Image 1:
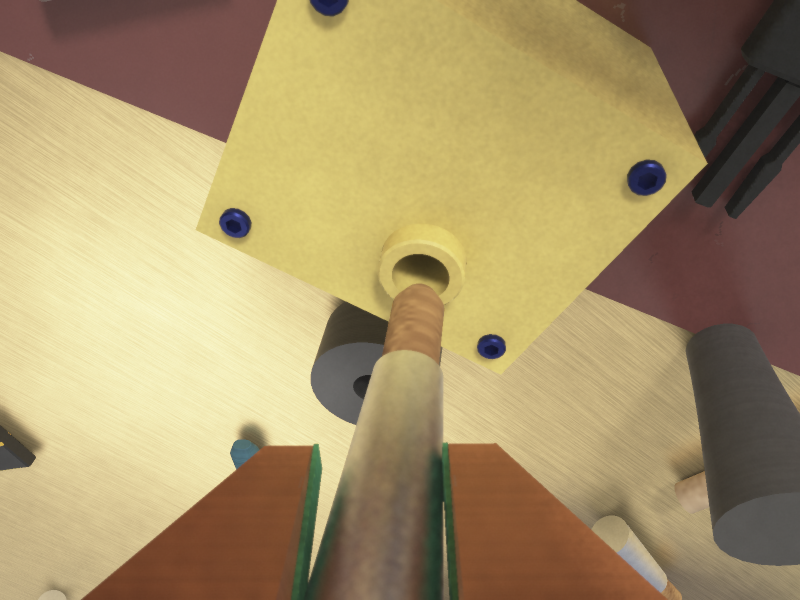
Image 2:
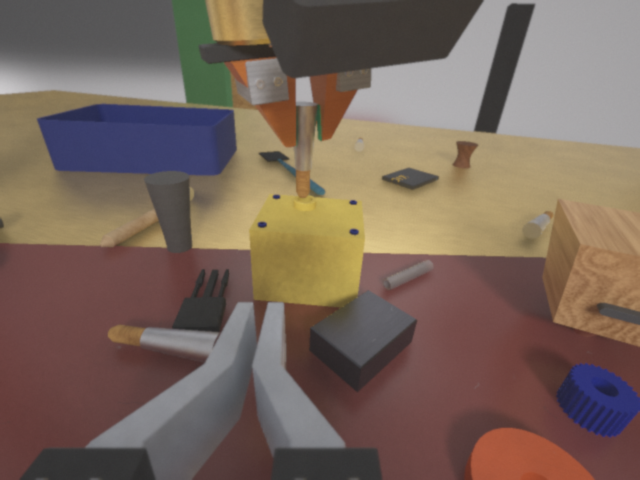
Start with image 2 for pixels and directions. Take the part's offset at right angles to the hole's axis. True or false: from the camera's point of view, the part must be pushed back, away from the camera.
False
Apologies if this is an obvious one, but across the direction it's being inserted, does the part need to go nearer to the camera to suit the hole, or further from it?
nearer
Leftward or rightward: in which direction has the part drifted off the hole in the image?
Leftward
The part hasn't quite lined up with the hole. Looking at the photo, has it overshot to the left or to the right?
It has overshot to the left.
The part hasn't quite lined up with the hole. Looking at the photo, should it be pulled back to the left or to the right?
It should be pulled back to the right.
